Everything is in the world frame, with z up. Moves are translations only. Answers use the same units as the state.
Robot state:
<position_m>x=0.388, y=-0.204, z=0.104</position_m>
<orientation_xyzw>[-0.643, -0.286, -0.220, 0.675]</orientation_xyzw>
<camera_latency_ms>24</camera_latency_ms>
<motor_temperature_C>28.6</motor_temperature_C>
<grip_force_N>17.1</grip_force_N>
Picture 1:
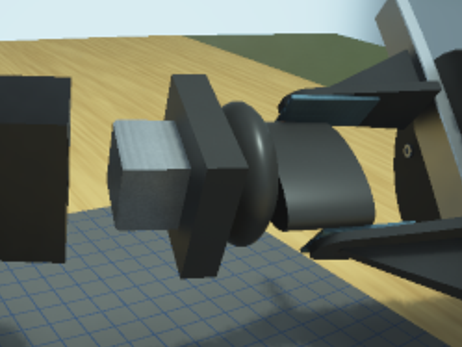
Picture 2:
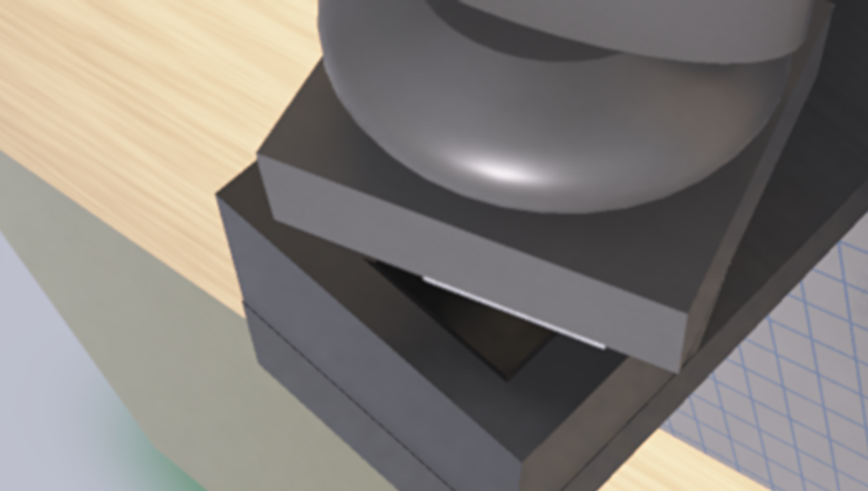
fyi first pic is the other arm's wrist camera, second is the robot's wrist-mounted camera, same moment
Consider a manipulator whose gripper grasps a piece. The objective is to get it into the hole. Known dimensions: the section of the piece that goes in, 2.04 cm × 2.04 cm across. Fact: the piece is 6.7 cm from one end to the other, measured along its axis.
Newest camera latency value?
24 ms
